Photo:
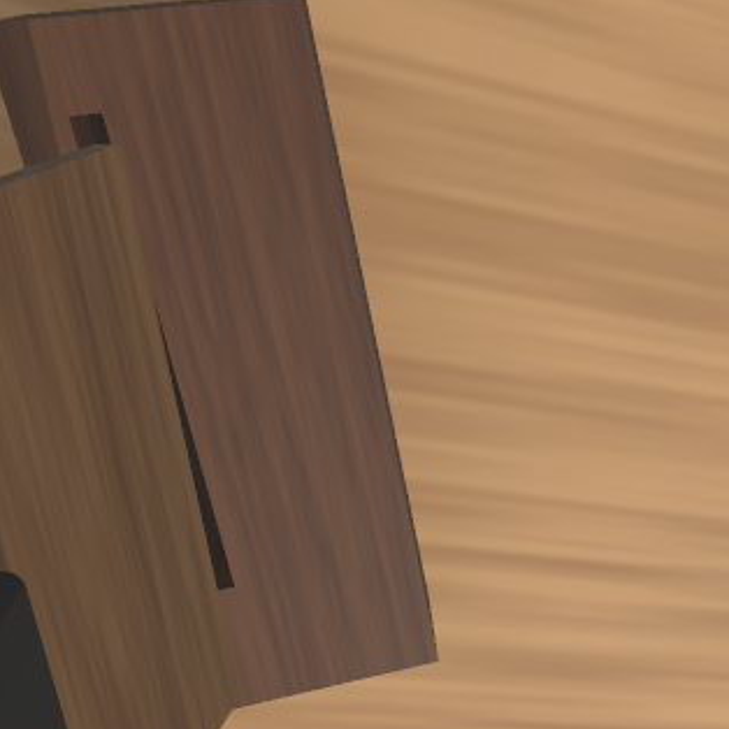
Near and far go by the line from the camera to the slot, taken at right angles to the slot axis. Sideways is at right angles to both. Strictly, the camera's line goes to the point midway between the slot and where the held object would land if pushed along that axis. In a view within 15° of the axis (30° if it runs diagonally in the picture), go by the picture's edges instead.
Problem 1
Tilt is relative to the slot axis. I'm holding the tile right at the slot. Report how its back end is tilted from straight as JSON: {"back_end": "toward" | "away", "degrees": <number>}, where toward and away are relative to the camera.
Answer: {"back_end": "away", "degrees": 9.0}
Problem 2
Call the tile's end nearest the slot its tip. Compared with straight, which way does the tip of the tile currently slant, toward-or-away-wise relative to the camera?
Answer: Toward the camera
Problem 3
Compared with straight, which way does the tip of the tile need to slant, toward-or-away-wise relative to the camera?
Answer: Away from the camera
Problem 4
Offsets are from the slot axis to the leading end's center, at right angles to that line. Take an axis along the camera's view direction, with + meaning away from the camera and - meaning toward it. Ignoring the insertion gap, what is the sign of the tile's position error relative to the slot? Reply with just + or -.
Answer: -
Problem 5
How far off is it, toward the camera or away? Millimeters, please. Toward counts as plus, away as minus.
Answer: +3.9 mm
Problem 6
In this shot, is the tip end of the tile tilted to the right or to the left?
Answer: It's tilted to the right.
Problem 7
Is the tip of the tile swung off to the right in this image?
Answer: Yes.
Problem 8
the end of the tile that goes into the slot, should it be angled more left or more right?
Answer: left
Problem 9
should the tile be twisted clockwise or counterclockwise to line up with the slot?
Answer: counterclockwise
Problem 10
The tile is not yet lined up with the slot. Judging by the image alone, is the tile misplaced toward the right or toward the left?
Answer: Toward the right
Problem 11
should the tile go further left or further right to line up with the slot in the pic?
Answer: further left
